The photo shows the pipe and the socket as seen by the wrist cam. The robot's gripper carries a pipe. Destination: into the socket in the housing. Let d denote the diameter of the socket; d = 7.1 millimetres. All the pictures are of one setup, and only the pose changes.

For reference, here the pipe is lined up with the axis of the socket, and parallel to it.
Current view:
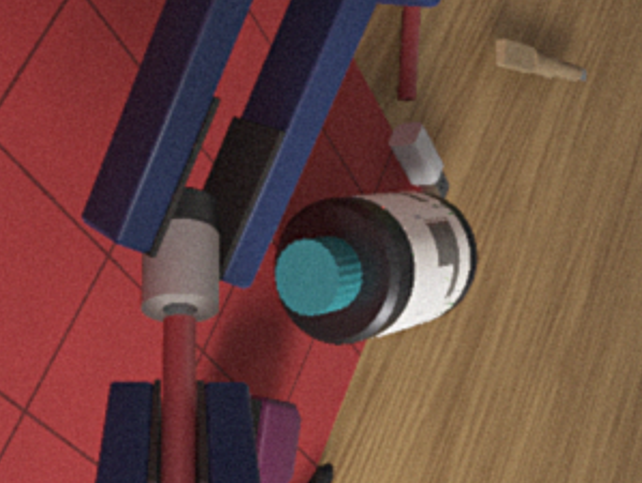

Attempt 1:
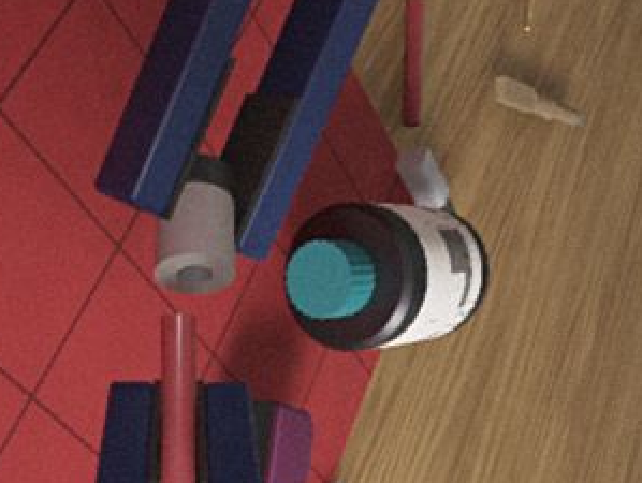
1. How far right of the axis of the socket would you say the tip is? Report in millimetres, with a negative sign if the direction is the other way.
-3.0

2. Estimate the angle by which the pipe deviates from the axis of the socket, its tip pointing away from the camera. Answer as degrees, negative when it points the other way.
-25
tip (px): x=178, y=315
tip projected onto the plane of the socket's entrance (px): x=179, y=276
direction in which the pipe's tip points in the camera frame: [0.00, -1.00, -0.01]

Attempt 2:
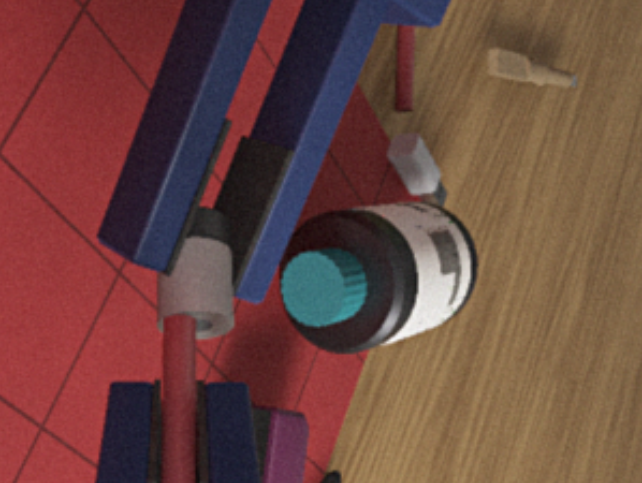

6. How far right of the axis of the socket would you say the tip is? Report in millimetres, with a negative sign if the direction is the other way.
-3.1

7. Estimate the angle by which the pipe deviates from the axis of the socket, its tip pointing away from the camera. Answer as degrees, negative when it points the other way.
0

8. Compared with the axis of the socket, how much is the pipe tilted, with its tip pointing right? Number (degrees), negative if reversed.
1
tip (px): x=179, y=320
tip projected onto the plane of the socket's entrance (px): x=179, y=316
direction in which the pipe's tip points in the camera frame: [0.01, -0.95, 0.32]

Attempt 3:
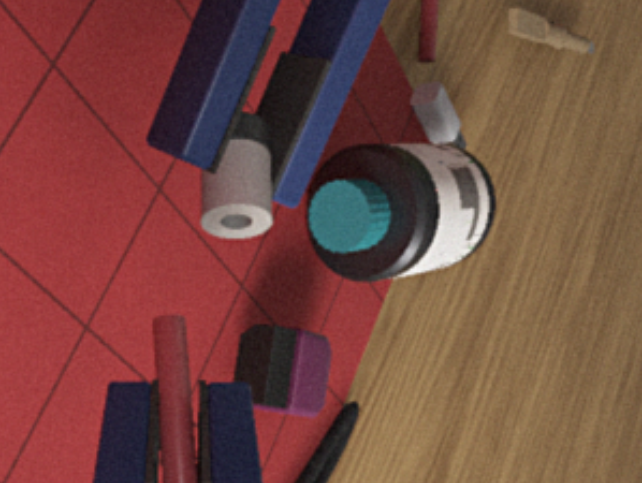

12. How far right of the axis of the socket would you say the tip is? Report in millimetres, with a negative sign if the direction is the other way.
-14.1

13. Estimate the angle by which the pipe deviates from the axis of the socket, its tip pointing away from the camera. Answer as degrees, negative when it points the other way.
-1

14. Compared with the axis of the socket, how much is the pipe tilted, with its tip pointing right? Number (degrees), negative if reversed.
-5
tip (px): x=168, y=320
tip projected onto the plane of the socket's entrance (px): x=170, y=196
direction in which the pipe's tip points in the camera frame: [-0.07, -0.95, 0.30]

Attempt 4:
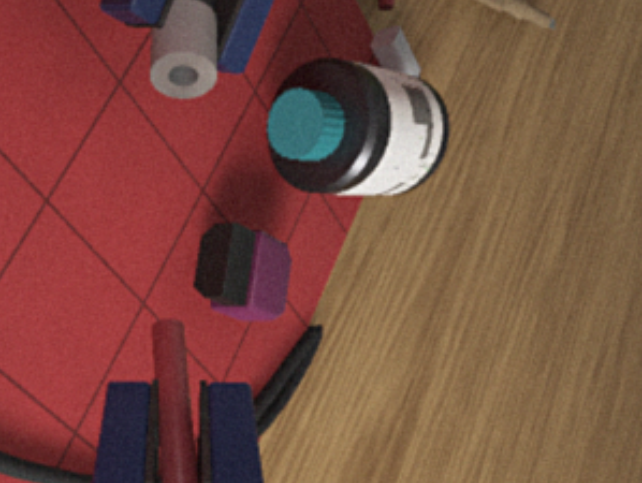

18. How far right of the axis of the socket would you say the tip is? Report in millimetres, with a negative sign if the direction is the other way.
-2.7

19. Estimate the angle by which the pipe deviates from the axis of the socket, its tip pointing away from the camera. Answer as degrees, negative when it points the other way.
6

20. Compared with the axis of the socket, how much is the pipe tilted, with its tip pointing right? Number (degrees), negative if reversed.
-5
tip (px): x=167, y=327
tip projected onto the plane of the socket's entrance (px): x=172, y=68
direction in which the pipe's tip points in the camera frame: [-0.07, -0.88, 0.46]
